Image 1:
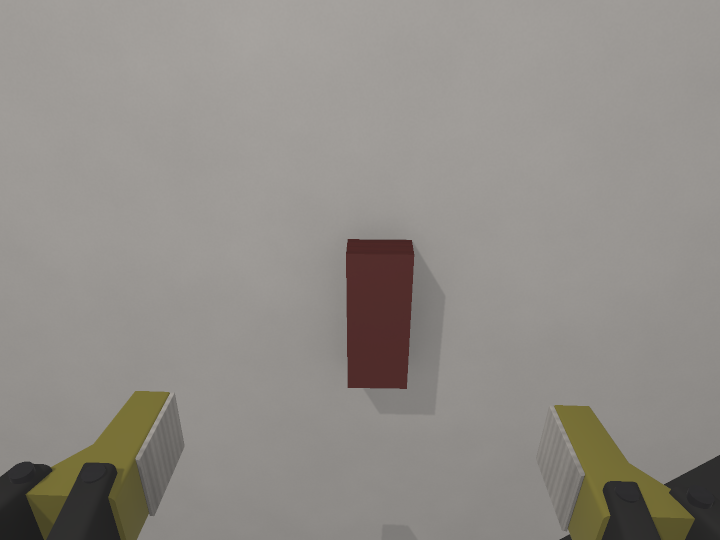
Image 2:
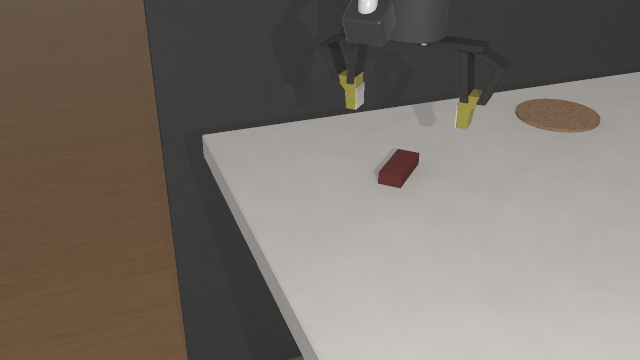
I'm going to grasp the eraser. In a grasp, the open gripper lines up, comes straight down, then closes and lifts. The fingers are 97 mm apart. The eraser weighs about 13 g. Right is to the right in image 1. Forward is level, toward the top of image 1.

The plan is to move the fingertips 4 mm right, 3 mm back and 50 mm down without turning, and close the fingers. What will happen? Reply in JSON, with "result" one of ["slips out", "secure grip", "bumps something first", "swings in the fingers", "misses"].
{"result": "misses"}

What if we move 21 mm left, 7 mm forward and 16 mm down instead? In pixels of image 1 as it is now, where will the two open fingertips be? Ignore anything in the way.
[124, 360] and [456, 371]

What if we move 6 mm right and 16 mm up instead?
[183, 469] and [589, 484]

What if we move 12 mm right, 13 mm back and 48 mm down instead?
[263, 352] and [530, 360]
